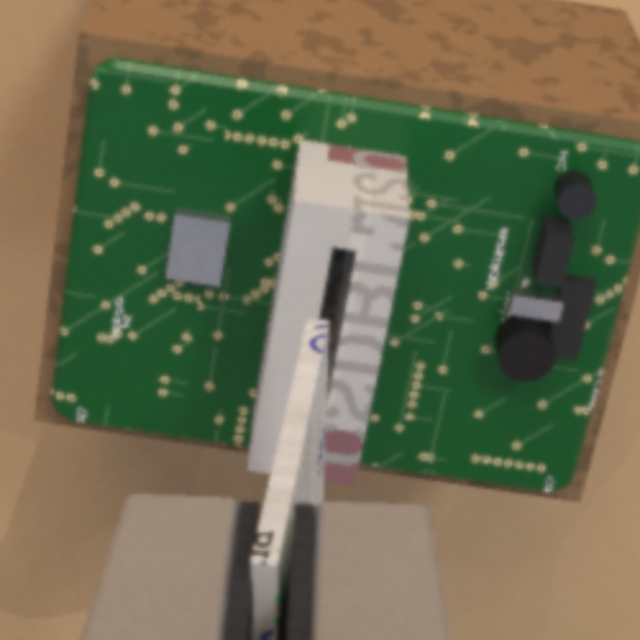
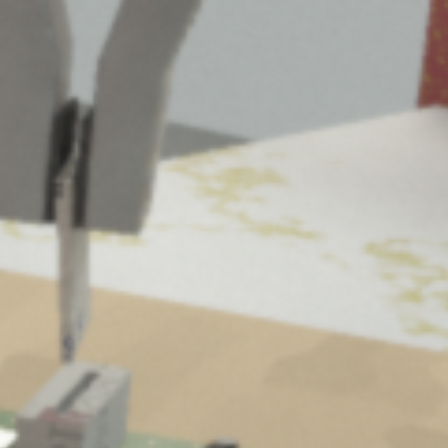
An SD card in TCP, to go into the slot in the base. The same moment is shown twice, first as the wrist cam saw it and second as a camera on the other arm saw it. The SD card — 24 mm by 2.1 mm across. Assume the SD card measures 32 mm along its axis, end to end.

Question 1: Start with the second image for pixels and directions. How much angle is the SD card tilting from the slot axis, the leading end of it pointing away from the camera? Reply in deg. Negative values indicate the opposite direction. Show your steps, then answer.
If it were straight, the SD card would be seen about 73° from end-on
It's seen about 71° from end-on
Its rear end leans 73 - 71 = 2° closer to the camera, so its leading end points farther from the camera
Answer: 2
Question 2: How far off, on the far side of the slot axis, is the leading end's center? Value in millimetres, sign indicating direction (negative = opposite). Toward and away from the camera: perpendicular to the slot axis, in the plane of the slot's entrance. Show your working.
The second image: leading end at (76, 341), slot at (76, 391)
The first image: leading end at (315, 418), slot at (325, 348)
Let g be the gap along the axis, d the offset away from the second image's camera, and s the offset to the right in the second image
s ≈ -0.9 mm
In the second image it looks 8.6 mm out along the axis: 0.95 g + 0.33 d = 8.6
In the first image it looks 6.9 mm out along the axis: 0.56 g - 0.82 d - 0.1 s = 6.9
Solving: g = 9.6 mm, d = -1.7 mm
Answer: -1.7
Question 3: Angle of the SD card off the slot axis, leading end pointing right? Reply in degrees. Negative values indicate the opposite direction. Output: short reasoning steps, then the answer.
Leading end at (76, 341)
30 mm back along its center line: (72, 174)
If it were straight, that would be at (91, 174)
The difference has a component of 18.6 px left
At about 5.88 px/mm, that's 18.6 / 5.88 = 3.2 mm
Its rear end leans asin(3.2 / 30) = 6° that way, so its leading end points right
Answer: 6
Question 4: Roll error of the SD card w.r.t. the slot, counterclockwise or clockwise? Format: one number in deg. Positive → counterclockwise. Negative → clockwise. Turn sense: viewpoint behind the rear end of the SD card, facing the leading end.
8
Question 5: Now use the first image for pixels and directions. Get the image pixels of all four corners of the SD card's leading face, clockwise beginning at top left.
(307, 317), (329, 319), (322, 514), (302, 512)
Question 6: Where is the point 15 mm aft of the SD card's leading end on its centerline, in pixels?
(293, 526)
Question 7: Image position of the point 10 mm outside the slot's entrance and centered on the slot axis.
(323, 406)
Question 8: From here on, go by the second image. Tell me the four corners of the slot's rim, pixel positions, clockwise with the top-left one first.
(87, 370), (101, 372), (65, 414), (50, 411)
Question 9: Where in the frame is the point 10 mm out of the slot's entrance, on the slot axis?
(81, 337)
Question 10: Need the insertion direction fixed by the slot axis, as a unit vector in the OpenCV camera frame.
[-0.10, 0.97, 0.23]
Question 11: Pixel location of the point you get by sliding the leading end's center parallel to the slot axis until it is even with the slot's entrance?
(71, 394)
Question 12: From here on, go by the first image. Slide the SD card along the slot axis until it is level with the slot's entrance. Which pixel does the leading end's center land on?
(318, 362)
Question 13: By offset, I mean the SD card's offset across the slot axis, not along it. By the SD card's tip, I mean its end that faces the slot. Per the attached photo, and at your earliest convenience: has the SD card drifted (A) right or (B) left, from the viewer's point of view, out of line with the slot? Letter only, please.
B
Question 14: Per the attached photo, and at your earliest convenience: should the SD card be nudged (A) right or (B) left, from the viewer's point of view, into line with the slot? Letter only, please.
A
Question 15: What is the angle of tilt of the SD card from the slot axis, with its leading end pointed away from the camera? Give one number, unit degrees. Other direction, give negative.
-2
